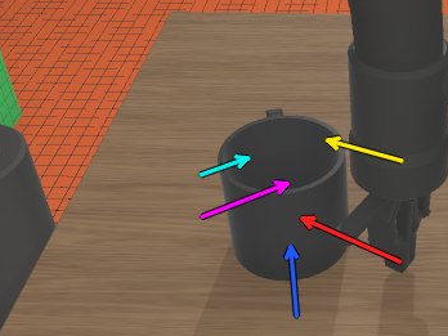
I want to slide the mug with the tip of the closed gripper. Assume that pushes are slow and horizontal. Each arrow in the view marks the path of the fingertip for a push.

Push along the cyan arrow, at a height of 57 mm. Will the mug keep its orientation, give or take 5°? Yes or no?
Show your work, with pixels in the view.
The push goes from (201, 174) to (247, 158).
In the view, it goes mostly right.
The center of mass is at (286, 198). Projected to the push's height, it's at (283, 170).
The push's line passes above the center of mass.
Pushing right, above the center of mass, turns it clockwise.
Answer: No
